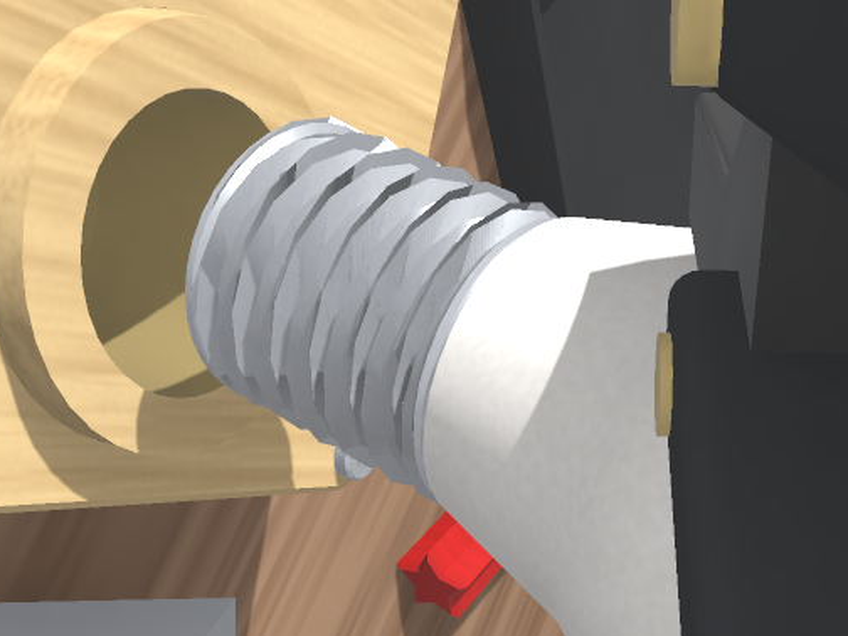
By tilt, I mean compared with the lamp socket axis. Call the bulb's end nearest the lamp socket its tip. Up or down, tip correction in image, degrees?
Down 8.8°
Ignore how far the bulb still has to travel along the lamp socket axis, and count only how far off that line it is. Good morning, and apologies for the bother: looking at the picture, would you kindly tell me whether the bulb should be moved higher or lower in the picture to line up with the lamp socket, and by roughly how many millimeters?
Lower, by 1.0 mm
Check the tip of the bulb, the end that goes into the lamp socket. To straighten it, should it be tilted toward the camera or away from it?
Toward the camera
